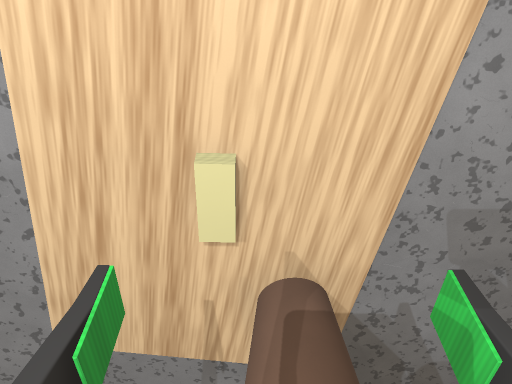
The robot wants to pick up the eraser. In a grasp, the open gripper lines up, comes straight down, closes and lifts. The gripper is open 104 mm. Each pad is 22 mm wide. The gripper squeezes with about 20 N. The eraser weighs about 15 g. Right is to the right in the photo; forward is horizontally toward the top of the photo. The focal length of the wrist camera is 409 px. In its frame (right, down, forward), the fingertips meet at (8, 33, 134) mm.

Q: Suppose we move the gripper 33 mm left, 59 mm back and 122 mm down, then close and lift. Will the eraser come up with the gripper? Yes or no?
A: Yes

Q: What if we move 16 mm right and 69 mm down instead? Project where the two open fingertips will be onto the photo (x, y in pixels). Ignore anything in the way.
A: (195, 176) and (418, 180)

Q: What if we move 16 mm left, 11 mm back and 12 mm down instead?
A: (90, 284) and (374, 288)

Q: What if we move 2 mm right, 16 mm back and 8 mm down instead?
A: (139, 302) and (424, 305)

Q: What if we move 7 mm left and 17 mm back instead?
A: (110, 324) and (407, 327)

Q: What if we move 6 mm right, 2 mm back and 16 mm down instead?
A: (149, 260) and (436, 264)

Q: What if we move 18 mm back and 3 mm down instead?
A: (131, 319) and (422, 322)
